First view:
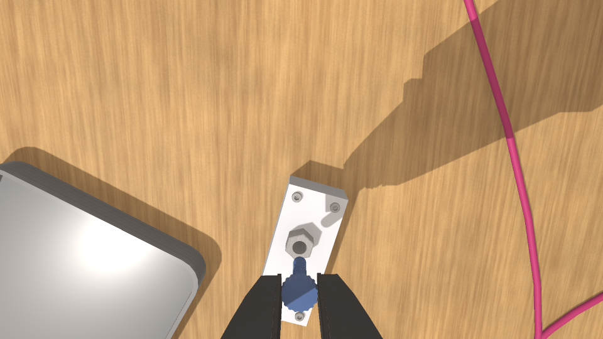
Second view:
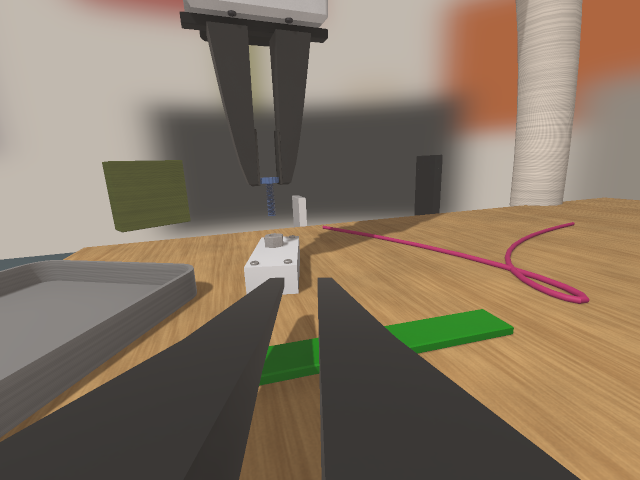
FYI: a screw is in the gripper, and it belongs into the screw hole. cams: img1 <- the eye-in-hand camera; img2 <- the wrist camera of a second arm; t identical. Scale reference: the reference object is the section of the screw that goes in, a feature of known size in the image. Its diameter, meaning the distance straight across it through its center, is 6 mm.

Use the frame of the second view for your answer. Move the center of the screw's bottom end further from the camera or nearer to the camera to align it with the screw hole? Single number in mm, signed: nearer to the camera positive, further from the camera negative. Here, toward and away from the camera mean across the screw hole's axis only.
0.0

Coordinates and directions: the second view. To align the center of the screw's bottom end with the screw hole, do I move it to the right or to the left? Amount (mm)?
0.1 mm right

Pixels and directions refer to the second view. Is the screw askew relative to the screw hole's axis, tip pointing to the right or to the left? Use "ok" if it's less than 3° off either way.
ok

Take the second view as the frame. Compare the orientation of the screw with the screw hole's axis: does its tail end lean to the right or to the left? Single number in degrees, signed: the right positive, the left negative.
-0.7

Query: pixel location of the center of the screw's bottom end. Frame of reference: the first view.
[299, 262]

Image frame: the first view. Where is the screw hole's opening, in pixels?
[299, 247]

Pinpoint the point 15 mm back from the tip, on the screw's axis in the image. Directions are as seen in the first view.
[299, 278]

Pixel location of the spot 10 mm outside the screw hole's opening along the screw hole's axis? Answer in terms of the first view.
[299, 257]

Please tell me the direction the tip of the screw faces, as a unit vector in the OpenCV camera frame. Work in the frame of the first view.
[0.01, -0.20, 0.98]

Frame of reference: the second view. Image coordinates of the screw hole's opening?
[273, 235]

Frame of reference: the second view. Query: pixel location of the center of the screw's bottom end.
[272, 215]

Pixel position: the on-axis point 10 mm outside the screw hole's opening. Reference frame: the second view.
[272, 221]

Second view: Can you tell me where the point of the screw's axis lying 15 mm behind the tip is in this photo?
[270, 194]

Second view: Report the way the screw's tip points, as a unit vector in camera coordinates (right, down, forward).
[0.05, 0.97, 0.22]

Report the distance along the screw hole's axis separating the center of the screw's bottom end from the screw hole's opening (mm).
14.7

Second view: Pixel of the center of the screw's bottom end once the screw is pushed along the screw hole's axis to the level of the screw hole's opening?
[273, 235]

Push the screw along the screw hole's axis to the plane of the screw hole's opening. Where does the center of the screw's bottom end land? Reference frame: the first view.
[299, 247]
